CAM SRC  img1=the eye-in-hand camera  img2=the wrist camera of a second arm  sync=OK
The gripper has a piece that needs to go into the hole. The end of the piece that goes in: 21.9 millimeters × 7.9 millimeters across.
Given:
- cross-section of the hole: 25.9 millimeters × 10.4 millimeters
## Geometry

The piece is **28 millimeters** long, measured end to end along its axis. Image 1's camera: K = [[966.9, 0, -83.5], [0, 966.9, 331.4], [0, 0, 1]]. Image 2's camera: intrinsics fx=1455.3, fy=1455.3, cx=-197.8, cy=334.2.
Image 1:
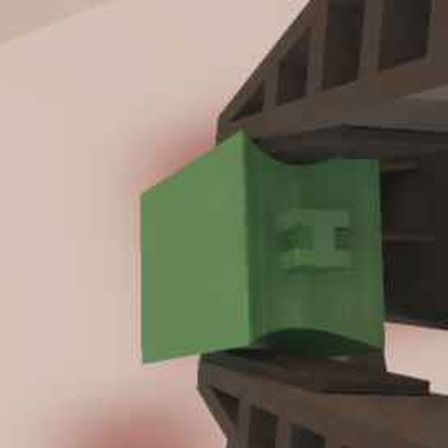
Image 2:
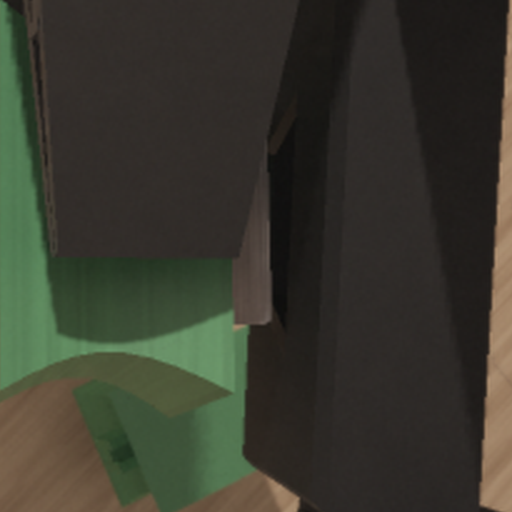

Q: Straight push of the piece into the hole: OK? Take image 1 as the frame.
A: Not yet. Twist the piece 12 deg clockwise, as seen from its rear end. Move the piece 11 mm toward the top of the picture. Then push it straight in.
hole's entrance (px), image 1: (376, 202)
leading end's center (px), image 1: (345, 267)
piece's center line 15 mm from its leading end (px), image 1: (261, 263)
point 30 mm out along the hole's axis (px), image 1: (207, 192)
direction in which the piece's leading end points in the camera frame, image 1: [0.99, 0.03, 0.16]
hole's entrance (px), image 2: (275, 225)
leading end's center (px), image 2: (259, 225)
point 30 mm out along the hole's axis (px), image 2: (4, 219)
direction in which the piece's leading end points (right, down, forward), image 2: [1.00, 0.01, -0.06]
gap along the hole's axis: 4 mm
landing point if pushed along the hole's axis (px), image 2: (303, 226)
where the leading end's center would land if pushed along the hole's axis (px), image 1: (369, 269)
